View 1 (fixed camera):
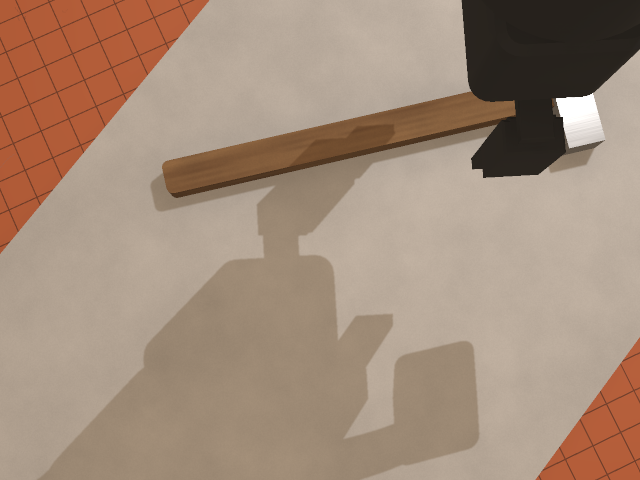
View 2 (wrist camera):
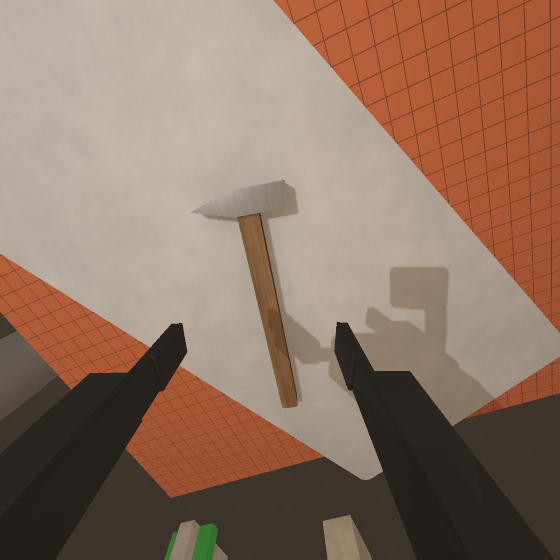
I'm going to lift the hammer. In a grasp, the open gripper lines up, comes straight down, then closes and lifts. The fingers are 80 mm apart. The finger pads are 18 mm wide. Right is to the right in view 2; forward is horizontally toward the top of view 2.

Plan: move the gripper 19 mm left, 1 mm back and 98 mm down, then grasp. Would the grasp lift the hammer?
No.
